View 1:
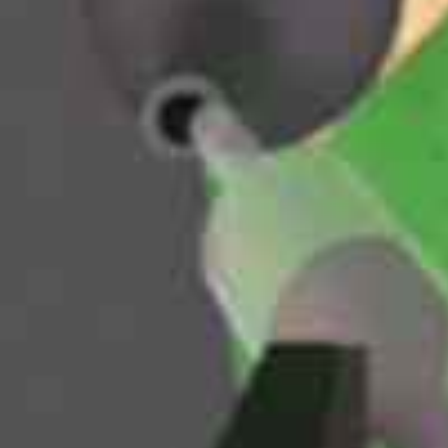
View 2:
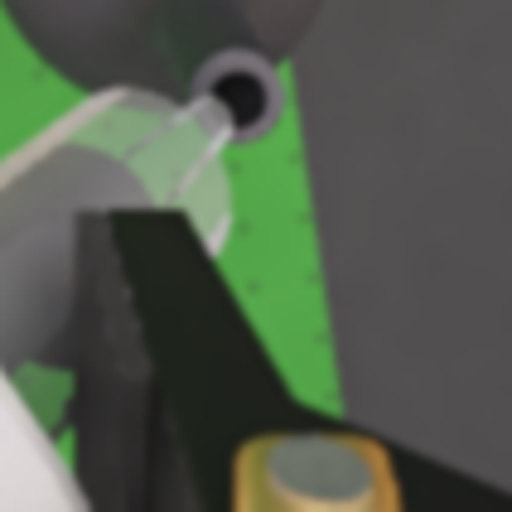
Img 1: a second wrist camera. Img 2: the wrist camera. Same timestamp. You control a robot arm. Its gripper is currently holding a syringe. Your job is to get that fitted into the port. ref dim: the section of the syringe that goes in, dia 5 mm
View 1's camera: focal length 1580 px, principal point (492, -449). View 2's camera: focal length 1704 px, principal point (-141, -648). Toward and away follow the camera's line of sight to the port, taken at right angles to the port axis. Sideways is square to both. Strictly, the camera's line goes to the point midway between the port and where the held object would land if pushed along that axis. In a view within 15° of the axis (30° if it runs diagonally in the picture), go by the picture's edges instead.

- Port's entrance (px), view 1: (183, 118)
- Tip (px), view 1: (211, 123)
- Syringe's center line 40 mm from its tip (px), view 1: (380, 364)
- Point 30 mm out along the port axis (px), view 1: (118, 255)
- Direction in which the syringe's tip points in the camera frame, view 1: [-0.47, -0.14, 0.87]
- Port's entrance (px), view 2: (238, 99)
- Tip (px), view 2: (210, 120)
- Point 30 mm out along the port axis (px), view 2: (323, 275)
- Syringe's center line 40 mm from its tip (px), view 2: (48, 270)
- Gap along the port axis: 3.1 mm
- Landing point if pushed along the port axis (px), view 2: (204, 106)
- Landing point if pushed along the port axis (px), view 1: (215, 112)

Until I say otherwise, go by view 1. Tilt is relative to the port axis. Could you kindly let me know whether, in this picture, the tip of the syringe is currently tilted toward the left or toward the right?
The tip is tilted toward the left.

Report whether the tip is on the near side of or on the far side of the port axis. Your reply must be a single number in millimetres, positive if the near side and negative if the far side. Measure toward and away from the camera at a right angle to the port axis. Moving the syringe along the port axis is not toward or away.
1.9

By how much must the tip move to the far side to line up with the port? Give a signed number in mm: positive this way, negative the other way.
1.9

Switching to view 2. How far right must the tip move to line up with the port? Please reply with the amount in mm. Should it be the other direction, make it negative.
3.1

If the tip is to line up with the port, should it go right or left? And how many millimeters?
Right, 3.1 mm

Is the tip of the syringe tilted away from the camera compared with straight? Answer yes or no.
yes
